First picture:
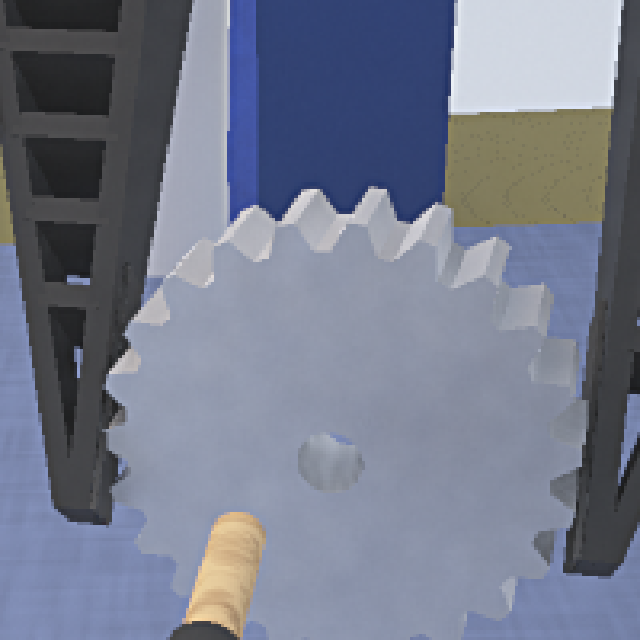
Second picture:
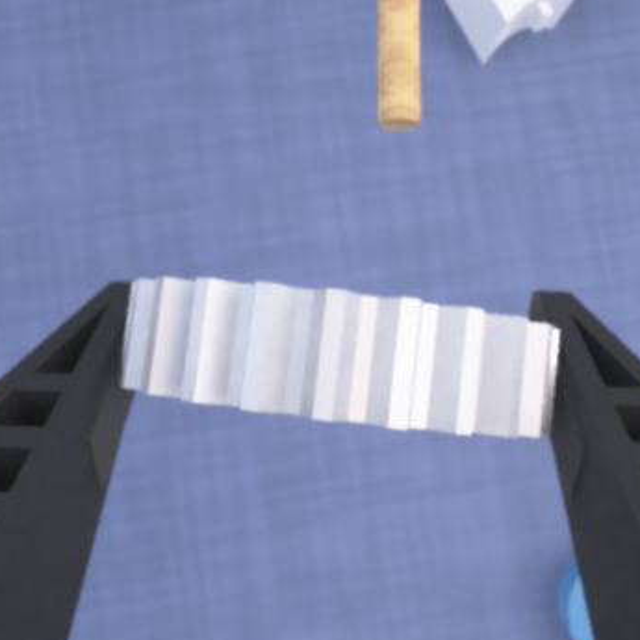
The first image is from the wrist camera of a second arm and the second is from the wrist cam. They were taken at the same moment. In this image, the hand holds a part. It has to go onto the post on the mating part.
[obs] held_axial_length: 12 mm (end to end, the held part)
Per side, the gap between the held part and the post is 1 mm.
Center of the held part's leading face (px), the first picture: (329, 463)
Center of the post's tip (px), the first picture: (238, 535)
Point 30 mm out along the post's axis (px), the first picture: (276, 400)
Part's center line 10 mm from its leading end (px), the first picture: (347, 424)
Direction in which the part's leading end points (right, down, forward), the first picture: [-0.29, 0.54, -0.79]
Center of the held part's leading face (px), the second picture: (344, 309)
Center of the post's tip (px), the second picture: (399, 124)
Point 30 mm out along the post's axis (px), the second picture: (401, 369)
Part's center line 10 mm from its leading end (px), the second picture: (335, 389)
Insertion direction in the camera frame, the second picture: [0.00, -0.99, 0.11]
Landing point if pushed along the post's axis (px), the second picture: (344, 131)
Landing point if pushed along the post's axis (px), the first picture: (309, 573)

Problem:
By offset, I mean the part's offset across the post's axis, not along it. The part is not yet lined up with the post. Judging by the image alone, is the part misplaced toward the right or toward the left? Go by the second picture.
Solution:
Toward the left

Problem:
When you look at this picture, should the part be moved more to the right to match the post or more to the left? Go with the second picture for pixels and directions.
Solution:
right

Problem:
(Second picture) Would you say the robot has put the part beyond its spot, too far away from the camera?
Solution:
Yes

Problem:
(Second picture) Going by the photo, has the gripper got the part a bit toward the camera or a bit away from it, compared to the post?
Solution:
A bit away from the camera, 3 mm.

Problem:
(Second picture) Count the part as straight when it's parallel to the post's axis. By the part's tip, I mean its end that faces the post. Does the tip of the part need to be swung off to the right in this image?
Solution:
No.

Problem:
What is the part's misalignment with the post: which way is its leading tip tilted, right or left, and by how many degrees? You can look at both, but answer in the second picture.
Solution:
Right, 6 degrees
